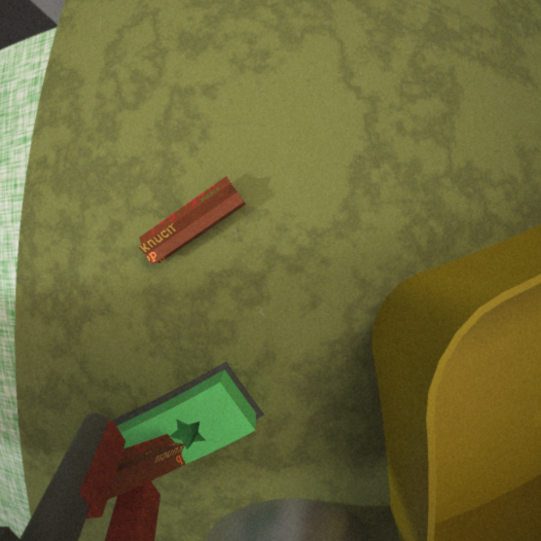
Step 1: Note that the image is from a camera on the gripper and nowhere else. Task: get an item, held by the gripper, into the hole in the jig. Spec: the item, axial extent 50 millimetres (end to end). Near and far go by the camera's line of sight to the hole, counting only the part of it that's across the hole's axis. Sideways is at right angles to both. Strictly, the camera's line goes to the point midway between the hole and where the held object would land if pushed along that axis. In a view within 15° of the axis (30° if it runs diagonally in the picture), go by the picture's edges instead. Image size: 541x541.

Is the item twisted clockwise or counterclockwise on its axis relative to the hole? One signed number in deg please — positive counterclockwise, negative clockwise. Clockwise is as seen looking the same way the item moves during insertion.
-12
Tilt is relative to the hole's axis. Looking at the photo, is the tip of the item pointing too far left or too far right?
It's pointing too far right.
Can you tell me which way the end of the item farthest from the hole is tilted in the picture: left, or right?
Left
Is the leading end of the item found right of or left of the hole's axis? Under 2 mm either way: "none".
left
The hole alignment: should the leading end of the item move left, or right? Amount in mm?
2.7 mm right
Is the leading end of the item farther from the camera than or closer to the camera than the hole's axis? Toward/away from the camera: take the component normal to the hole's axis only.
farther
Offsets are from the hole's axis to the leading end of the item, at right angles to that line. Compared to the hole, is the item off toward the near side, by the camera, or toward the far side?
Toward the far side, 4.1 mm.
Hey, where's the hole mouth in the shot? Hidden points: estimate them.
(187, 433)
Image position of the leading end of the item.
(172, 450)
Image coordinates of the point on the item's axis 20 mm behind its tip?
(141, 464)
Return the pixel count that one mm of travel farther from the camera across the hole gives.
1.8
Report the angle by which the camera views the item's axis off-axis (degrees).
41
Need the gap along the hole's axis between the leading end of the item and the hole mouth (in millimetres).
12.7
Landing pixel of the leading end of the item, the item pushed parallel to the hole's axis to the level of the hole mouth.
(178, 438)
